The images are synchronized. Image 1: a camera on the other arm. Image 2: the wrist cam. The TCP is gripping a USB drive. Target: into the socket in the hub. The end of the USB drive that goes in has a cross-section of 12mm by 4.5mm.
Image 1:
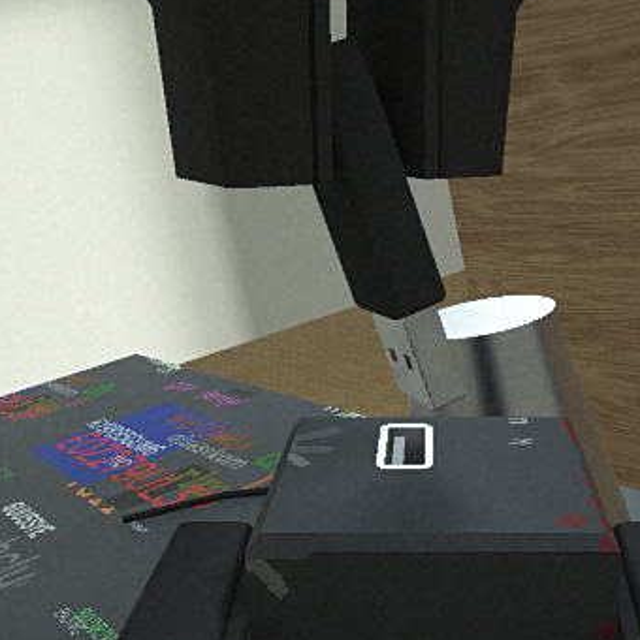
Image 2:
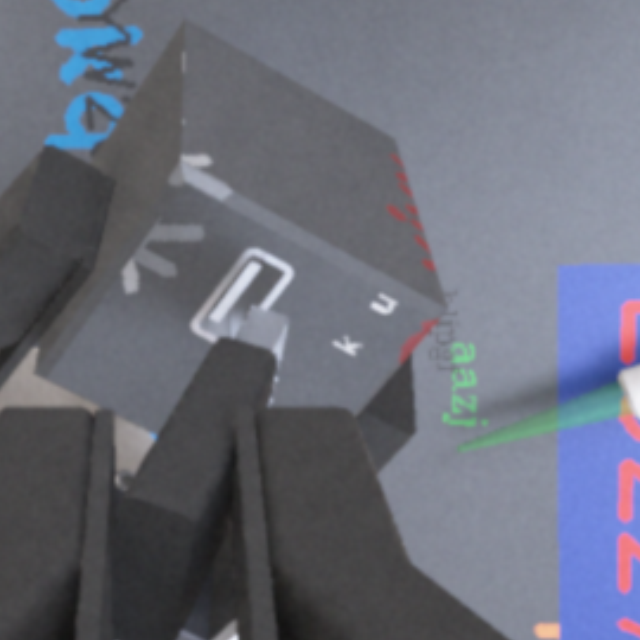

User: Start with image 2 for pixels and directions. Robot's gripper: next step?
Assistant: Swing the USB drive's rear end 15 degrees to the right and 11 degrees further from the camera, pivoting on its tip. Turn it 23 degrees clockwise, as seen from its rear end. Move the USB drive 2 mm to the left and 3 mm nearer to the camera. Then guide it straight in.
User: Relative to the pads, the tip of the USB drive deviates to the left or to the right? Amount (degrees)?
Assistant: Right, 17 degrees
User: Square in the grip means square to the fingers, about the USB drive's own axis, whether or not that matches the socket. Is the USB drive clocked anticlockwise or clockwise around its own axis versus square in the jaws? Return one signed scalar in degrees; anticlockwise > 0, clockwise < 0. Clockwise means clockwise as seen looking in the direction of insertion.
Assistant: -10
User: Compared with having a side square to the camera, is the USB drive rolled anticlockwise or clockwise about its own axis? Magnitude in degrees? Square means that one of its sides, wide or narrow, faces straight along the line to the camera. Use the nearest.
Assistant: Anticlockwise, 13 degrees
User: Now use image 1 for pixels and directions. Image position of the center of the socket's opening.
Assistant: [405, 445]
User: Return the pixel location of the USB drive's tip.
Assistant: [432, 393]
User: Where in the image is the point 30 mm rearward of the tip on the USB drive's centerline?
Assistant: [349, 160]
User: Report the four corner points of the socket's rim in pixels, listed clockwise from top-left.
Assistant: [388, 427], [425, 427], [425, 465], [383, 465]
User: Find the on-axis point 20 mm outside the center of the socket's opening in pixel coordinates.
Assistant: [404, 289]
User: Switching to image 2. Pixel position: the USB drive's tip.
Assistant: [261, 355]
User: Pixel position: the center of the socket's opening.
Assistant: [241, 299]
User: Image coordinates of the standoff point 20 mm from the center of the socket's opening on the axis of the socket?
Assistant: [247, 407]
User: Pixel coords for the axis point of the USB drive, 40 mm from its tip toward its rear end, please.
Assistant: [155, 559]
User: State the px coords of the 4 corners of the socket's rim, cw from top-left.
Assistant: [252, 253], [287, 272], [230, 344], [196, 326]
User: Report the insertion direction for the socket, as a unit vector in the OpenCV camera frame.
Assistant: [0.06, -0.42, 0.90]
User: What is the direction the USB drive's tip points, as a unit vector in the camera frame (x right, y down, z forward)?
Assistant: [0.33, -0.25, 0.91]
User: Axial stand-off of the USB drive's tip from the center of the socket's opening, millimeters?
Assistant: 7 mm
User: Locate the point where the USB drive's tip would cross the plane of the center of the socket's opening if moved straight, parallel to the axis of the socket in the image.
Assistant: [258, 319]
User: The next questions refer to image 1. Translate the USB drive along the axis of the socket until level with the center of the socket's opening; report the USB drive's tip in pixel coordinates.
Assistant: [432, 449]
